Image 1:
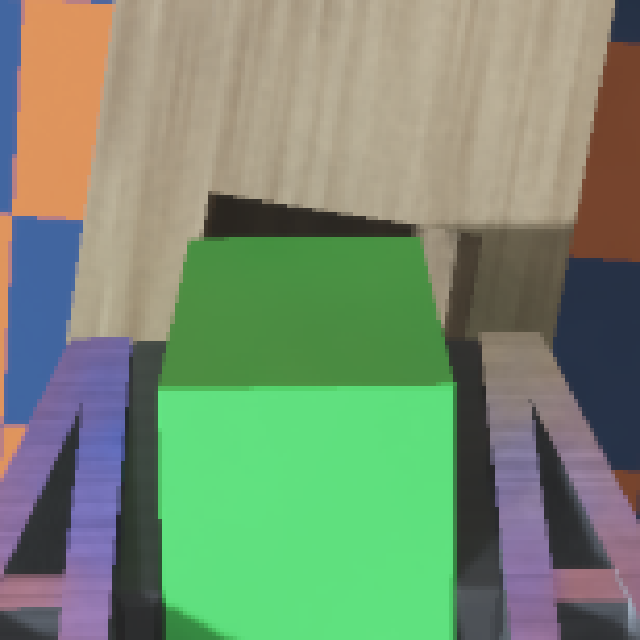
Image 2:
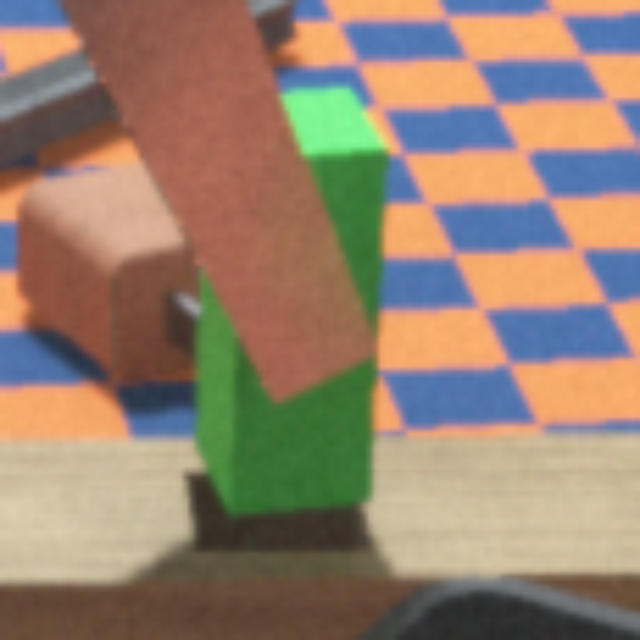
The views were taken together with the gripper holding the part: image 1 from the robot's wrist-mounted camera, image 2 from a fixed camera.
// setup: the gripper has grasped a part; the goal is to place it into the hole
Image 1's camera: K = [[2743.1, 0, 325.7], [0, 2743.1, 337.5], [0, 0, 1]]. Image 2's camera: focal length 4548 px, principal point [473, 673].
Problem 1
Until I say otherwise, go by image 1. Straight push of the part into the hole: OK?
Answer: Not yet. Turn the part 10° clockwise, as seen from its tail end. Then slide it straight in.
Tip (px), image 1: [305, 349]
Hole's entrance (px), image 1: [324, 347]
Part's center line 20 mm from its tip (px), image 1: [306, 433]
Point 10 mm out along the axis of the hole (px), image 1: [321, 385]
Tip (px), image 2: [282, 475]
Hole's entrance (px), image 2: [277, 510]
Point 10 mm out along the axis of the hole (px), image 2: [281, 419]
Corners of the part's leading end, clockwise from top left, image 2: [195, 448], [333, 436], [371, 502], [230, 516]
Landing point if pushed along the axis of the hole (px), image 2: [281, 504]
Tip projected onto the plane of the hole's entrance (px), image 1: [306, 337]
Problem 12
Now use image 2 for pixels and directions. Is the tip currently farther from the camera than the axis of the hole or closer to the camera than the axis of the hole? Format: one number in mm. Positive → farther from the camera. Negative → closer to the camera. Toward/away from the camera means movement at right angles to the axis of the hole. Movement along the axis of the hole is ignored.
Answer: +1.2
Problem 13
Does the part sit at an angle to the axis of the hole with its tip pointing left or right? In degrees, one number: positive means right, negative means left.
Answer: 0
